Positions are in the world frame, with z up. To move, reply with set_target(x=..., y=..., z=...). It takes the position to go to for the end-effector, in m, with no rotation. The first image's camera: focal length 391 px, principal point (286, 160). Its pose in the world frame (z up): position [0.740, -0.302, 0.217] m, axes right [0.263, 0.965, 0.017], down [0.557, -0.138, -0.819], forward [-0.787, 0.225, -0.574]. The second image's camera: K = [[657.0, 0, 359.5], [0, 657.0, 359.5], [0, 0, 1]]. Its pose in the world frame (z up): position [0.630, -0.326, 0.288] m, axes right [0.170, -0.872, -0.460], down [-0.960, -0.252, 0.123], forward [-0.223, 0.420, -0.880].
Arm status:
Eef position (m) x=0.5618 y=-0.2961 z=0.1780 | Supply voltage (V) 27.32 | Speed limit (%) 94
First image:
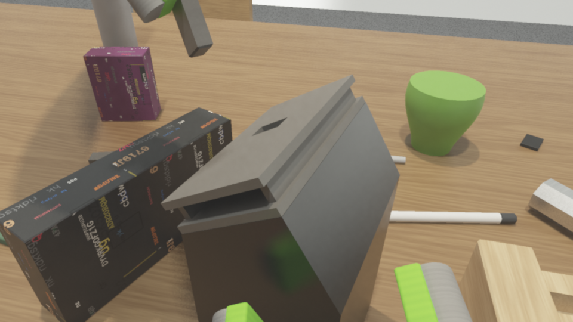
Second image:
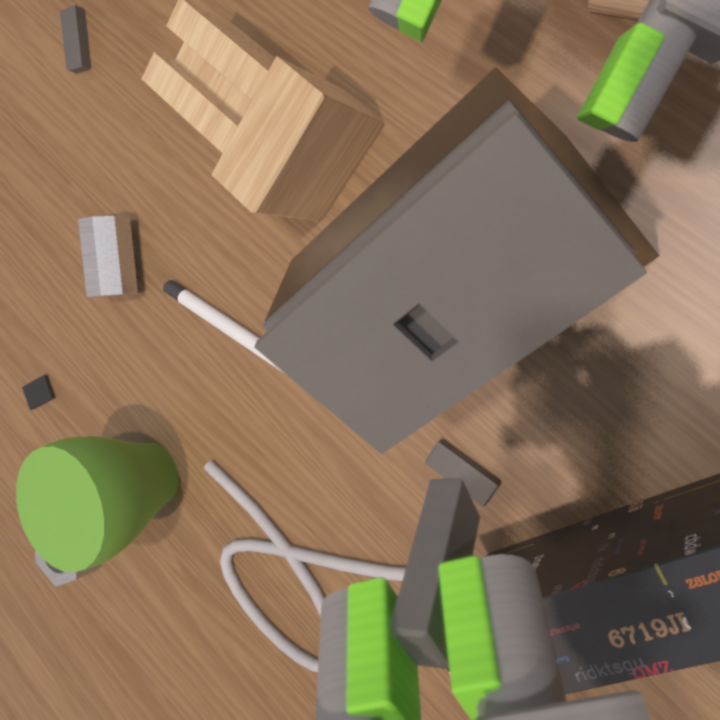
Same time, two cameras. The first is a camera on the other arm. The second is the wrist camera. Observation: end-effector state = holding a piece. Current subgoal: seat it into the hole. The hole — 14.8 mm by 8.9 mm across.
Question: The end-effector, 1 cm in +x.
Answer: set_target(x=0.5718, y=-0.2961, z=0.1780)

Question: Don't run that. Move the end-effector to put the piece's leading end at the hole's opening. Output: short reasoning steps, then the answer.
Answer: Now at x=0.5618 y=-0.2961 z=0.1780
Move by x=0.0281 y=0.0226 z=-0.0236
x: 0.5618 + 0.0281 = 0.5899
y: -0.2961 + 0.0226 = -0.2735
z: 0.1780 - 0.0236 = 0.1544
=> set_target(x=0.5899, y=-0.2735, z=0.1544)

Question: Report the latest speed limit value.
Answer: 94%
